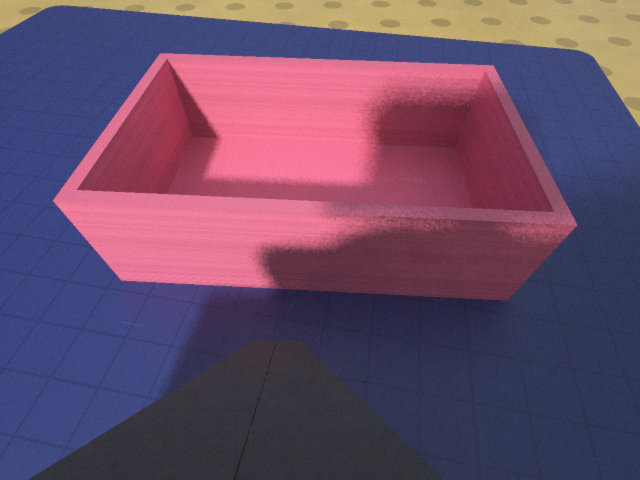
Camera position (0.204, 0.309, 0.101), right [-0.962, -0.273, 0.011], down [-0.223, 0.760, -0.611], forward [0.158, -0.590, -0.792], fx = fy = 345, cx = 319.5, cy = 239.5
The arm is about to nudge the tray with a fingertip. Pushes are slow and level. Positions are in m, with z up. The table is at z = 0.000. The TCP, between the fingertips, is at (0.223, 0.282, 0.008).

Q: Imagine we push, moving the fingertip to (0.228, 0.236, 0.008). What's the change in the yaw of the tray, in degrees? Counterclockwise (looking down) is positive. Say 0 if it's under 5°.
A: 0

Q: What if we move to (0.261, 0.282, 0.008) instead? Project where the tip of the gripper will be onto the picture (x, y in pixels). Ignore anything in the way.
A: (151, 321)

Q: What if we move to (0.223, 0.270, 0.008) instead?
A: (291, 319)

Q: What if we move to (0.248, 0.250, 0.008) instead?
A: (238, 246)

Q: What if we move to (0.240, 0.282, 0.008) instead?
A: (220, 342)
